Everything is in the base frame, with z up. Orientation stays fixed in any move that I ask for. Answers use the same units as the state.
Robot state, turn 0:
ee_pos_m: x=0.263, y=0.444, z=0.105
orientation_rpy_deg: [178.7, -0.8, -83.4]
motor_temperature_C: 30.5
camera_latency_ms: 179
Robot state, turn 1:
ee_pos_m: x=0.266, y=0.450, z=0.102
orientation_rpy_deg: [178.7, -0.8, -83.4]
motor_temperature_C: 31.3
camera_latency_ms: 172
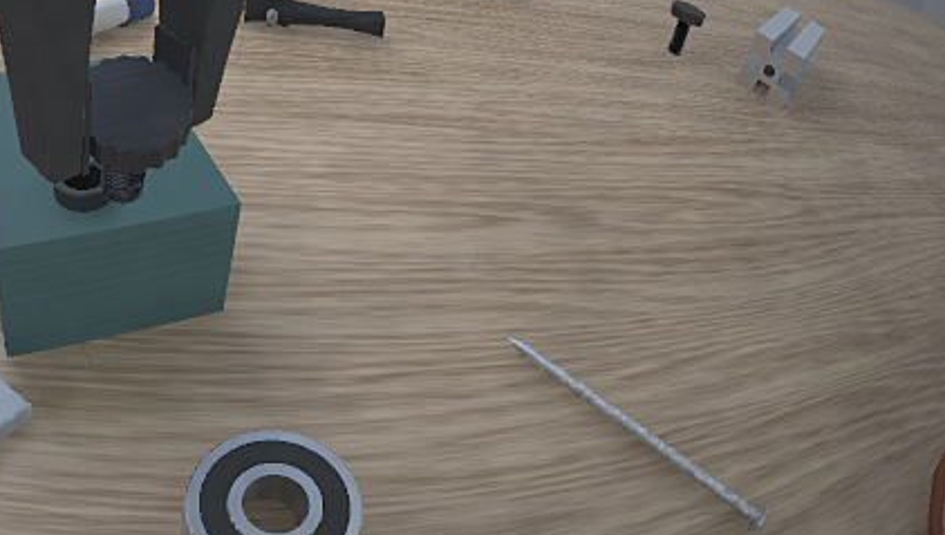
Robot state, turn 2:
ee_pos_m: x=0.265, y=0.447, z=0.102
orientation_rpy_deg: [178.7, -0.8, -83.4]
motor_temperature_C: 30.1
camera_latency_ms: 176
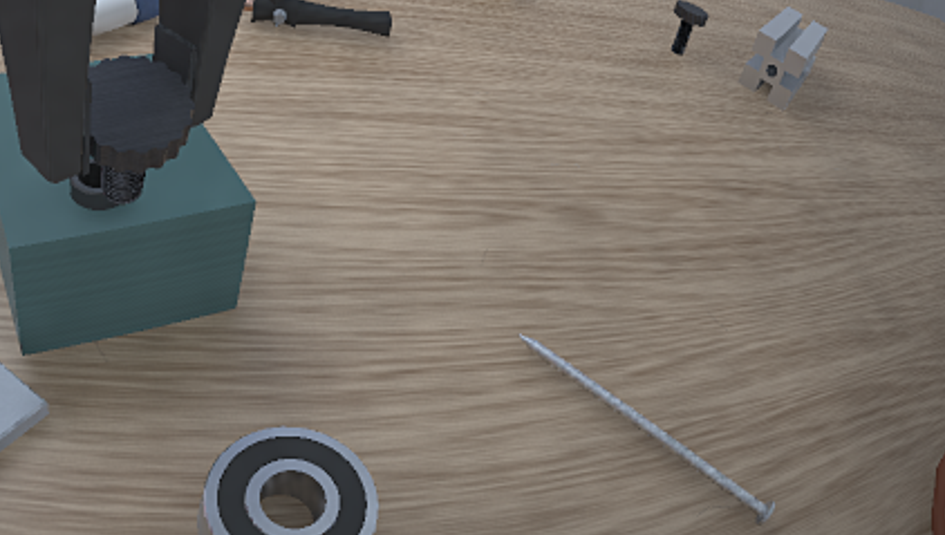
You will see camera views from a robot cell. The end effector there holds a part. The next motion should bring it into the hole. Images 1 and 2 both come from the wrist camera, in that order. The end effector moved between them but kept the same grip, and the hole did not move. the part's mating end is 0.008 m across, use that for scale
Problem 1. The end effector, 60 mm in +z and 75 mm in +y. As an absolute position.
x=0.265, y=0.522, z=0.162
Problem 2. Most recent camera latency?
176 ms
